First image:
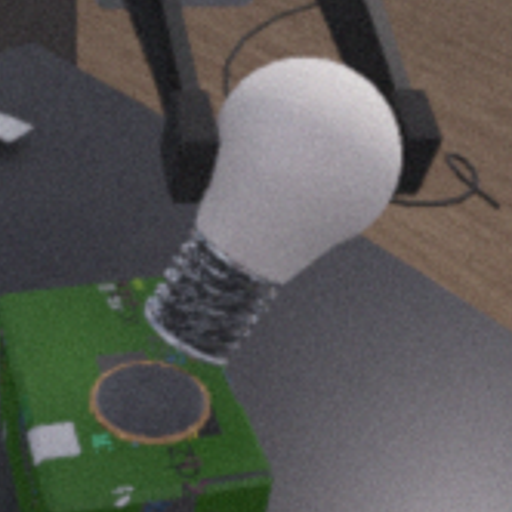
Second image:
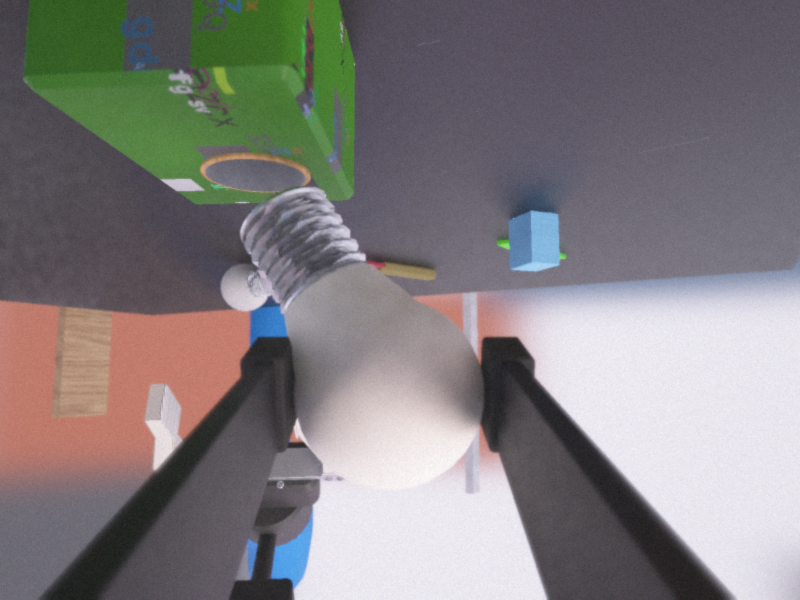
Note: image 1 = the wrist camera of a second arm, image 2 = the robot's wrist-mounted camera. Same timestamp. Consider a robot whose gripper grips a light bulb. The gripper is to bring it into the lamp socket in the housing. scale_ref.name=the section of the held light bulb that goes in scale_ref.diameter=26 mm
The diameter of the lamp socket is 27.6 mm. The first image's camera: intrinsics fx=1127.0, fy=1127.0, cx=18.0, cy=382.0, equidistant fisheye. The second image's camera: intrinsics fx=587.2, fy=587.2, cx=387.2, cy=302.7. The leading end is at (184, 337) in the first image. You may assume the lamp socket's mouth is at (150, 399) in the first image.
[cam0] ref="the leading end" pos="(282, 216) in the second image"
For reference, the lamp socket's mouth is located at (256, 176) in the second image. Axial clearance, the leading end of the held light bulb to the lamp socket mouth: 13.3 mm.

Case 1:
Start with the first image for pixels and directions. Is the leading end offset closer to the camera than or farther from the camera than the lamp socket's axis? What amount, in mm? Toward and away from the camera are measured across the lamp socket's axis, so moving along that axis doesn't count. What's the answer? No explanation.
Farther, 9.2 mm

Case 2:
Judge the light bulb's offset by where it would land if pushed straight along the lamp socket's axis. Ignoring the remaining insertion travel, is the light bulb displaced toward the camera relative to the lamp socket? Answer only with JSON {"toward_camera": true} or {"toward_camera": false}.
{"toward_camera": false}

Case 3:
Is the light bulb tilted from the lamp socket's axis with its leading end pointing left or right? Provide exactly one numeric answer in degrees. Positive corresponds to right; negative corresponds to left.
-27

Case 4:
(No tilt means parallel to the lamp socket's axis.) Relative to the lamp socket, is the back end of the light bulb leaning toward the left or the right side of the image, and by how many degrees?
Toward the right side, 27 degrees

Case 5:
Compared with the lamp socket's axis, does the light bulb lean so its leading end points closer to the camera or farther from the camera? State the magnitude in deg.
Closer, 20 degrees
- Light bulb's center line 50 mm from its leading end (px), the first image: (295, 169)
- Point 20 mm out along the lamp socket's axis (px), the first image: (155, 336)
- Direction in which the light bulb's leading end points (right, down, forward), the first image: [-0.49, 0.78, 0.39]
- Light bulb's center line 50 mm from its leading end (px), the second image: (379, 375)
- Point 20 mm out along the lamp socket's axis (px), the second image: (254, 246)
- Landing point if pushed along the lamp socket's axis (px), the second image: (283, 167)
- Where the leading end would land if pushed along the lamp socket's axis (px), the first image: (180, 377)

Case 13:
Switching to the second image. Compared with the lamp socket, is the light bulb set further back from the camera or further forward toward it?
Further forward

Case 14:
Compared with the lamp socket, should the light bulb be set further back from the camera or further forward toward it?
Further back

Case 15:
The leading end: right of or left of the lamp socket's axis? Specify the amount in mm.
Right, 7.3 mm
